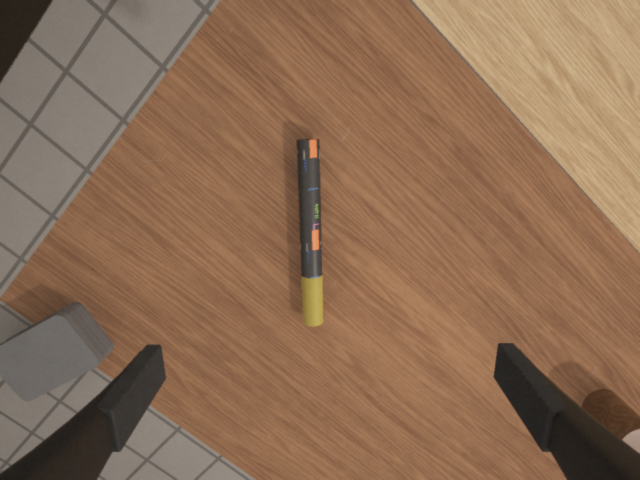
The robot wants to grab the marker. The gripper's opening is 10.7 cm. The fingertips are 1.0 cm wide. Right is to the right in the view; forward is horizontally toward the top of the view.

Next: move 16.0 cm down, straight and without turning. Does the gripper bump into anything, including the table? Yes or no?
No

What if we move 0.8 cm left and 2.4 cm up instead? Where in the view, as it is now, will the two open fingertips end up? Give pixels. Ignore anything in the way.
(101, 413) and (503, 412)

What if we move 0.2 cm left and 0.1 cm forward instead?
(158, 358) and (489, 356)
